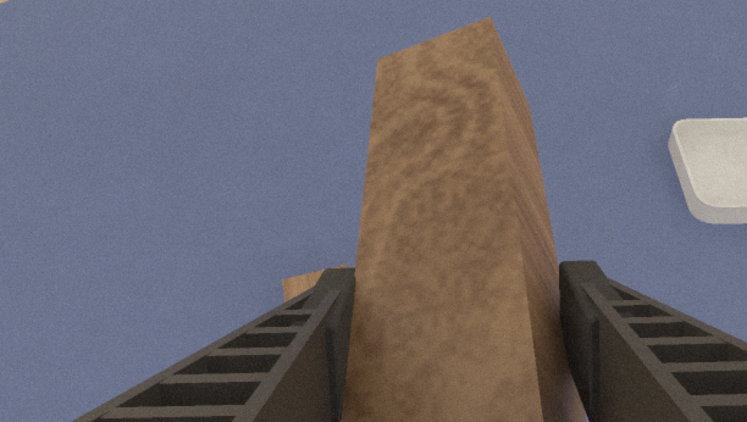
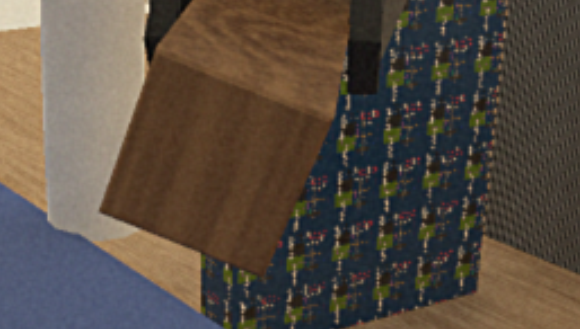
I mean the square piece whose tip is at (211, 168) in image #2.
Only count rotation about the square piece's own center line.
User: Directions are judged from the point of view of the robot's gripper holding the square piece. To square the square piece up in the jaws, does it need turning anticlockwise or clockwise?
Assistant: Clockwise
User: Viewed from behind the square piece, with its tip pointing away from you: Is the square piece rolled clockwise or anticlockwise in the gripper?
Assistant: Anticlockwise
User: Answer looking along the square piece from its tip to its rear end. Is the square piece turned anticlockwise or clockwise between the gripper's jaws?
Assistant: Clockwise
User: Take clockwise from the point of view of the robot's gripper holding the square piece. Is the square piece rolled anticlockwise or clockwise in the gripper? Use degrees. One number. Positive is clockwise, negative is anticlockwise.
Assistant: -21
